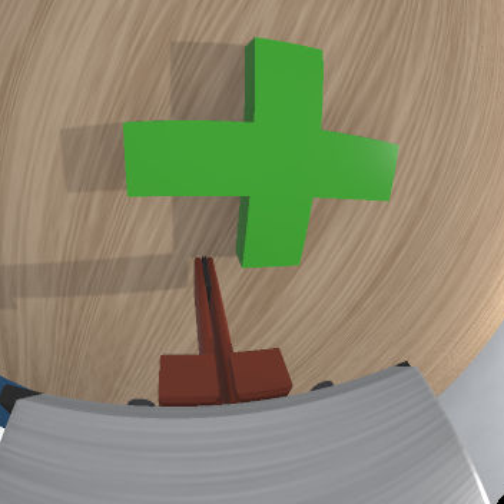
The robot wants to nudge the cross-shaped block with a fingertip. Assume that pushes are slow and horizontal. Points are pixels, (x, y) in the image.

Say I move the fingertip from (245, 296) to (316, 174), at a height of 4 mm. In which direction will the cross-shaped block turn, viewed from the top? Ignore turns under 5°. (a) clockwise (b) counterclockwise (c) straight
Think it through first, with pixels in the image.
In the image, it goes mostly up.
The center of mass is at (279, 158).
The push's line passes right of the center of mass.
Pushing up, right of the center of mass, turns it counterclockwise.
Answer: b
